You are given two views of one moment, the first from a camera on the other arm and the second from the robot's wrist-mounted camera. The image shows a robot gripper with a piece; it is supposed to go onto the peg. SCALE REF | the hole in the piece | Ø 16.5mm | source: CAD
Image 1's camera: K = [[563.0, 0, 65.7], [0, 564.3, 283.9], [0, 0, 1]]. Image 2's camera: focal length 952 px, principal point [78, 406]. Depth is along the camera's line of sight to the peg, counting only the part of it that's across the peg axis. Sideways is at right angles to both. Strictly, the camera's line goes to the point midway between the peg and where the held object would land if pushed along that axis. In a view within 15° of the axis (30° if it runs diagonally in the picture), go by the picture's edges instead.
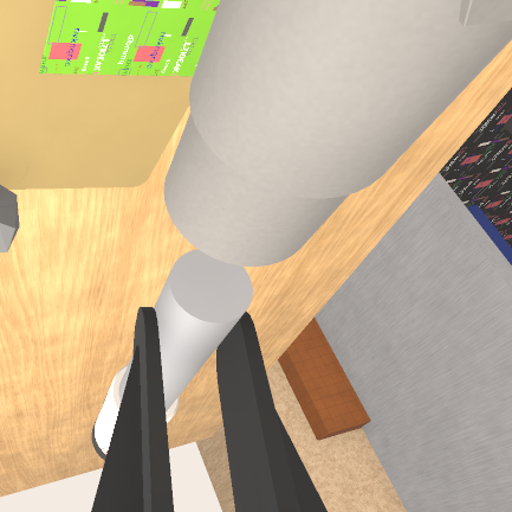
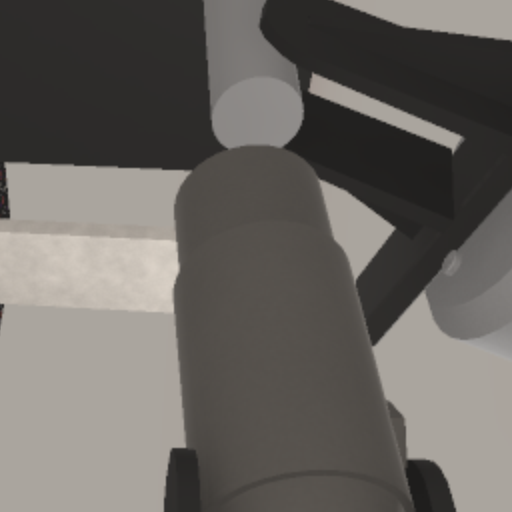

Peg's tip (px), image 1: [211, 284]
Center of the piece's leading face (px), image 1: [238, 200]
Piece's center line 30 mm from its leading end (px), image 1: [336, 39]
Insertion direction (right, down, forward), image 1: [-0.06, 0.47, 0.88]
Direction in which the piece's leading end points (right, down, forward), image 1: [-0.07, 0.43, 0.90]
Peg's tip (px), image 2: [257, 117]
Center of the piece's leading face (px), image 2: [247, 205]
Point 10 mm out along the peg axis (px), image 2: [261, 152]
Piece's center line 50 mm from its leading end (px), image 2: [290, 457]
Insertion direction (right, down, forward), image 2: [0.05, -0.77, 0.63]
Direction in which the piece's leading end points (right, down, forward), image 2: [0.00, -0.77, 0.63]
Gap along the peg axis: 0.0225 m
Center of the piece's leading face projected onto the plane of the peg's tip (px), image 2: [238, 123]
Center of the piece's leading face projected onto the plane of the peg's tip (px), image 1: [199, 272]
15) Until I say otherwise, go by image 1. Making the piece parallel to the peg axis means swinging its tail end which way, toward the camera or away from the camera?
Away
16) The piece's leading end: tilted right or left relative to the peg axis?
Left
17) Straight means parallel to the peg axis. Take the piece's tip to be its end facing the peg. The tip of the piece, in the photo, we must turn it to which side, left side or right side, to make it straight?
right
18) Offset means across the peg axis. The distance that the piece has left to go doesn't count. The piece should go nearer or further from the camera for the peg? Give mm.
Nearer, 1.2 mm.
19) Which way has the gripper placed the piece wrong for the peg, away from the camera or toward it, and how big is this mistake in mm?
Away from the camera, 1.2 mm.
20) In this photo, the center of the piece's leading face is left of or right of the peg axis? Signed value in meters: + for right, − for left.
-0.0030
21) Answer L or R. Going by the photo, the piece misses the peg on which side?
L
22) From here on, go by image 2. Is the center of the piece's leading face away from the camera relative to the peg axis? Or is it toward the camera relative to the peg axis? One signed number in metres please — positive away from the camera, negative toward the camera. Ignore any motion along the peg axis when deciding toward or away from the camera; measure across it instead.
+0.0005
